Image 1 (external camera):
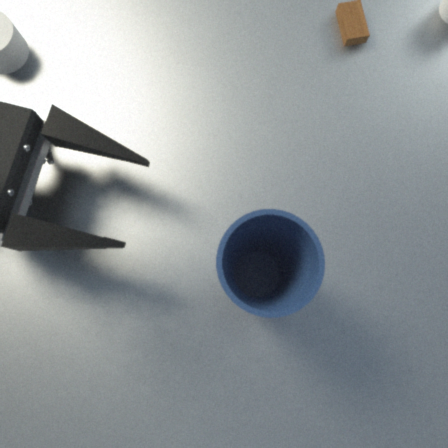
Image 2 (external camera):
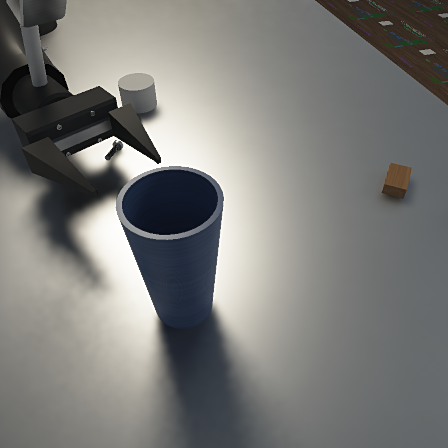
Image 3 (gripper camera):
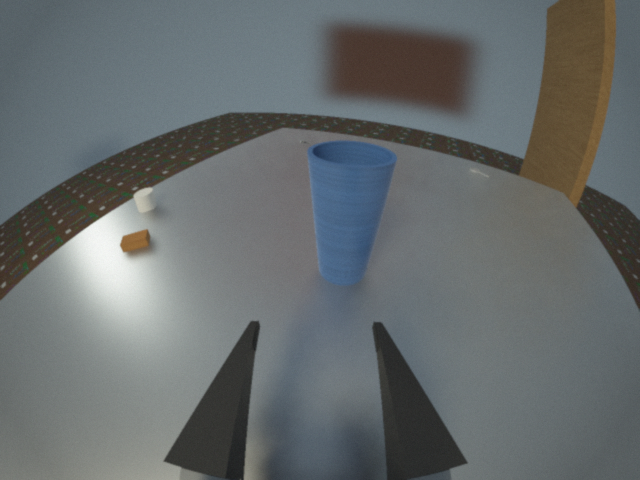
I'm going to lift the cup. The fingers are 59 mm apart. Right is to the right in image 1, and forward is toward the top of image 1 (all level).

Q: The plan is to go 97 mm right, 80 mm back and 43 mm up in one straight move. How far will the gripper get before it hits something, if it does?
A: About 90 mm
